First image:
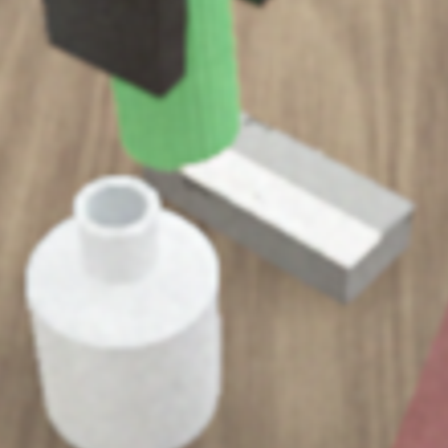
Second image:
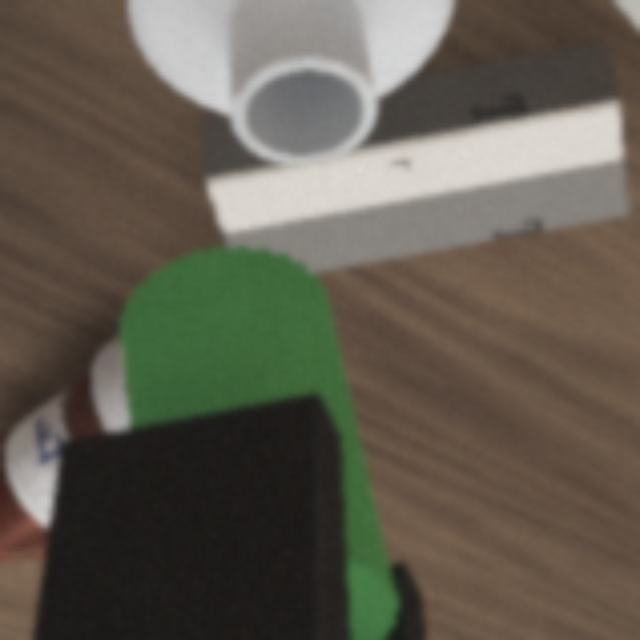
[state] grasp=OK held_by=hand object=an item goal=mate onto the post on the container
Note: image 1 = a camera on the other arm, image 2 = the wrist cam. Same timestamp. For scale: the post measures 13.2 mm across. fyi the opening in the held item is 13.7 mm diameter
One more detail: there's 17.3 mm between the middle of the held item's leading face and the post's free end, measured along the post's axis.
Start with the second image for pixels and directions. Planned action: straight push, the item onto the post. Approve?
No. Tilt the item's tail end 5 deg left, pivoting on its leading end. Shift the item 8 mm right and 7 mm toward the camera. Then push it straight on.
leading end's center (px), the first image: (180, 130)
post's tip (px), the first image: (116, 206)
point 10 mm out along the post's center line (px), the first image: (112, 159)
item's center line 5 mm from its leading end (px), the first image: (177, 103)
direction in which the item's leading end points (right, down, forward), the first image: [0.11, 0.68, 0.72]
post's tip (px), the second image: (304, 114)
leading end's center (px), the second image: (225, 319)
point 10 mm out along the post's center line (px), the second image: (313, 194)
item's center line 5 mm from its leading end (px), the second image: (232, 365)
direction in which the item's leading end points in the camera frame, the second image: [-0.13, -0.66, 0.74]
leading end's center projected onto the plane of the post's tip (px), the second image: (217, 175)
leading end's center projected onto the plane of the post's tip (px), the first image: (183, 213)
